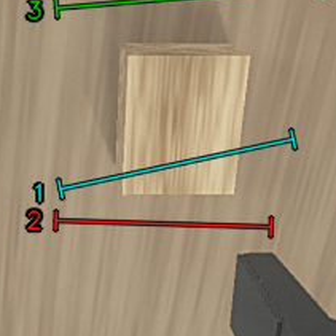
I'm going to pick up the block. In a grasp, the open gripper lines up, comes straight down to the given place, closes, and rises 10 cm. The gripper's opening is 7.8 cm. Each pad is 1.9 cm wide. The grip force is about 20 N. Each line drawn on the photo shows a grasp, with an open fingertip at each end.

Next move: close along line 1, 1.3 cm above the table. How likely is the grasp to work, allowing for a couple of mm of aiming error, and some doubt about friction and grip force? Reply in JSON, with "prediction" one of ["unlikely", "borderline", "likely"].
{"prediction": "likely"}
